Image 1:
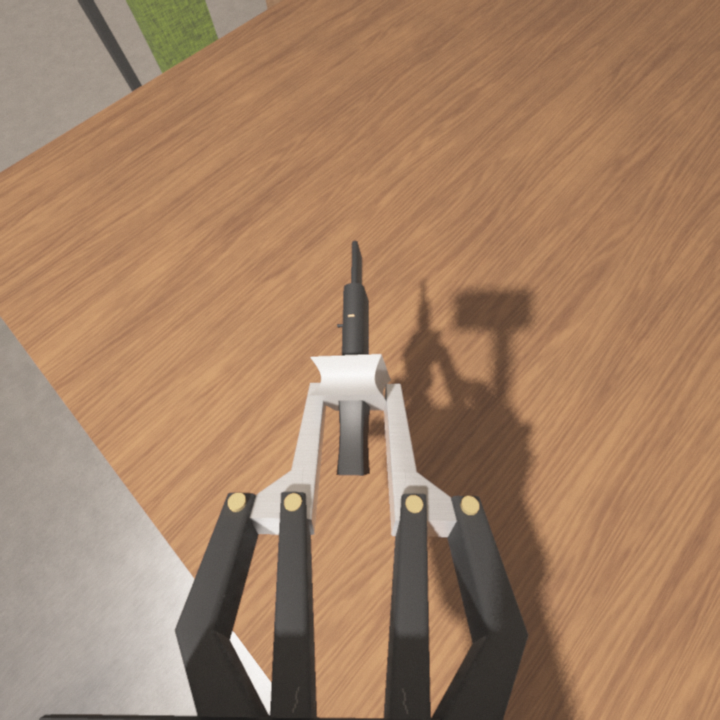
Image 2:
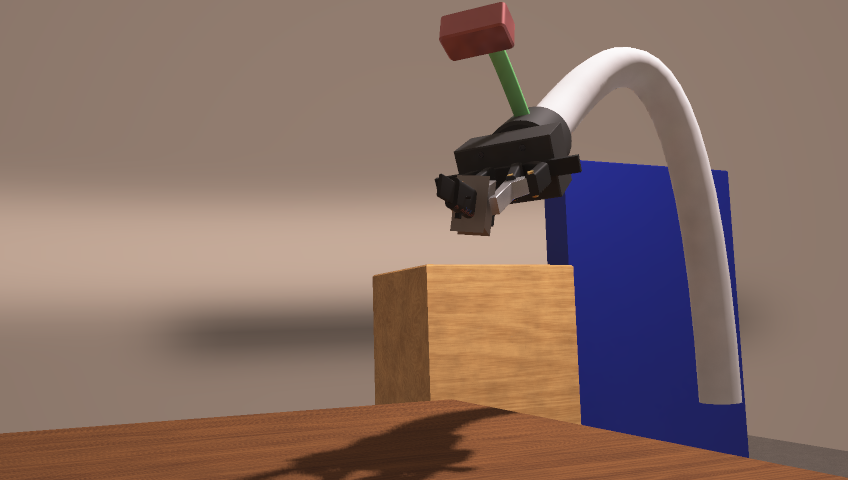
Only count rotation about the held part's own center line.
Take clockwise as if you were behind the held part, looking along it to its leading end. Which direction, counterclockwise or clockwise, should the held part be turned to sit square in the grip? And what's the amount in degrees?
clockwise, 10°
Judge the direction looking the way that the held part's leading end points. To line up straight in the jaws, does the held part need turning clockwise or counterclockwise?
clockwise
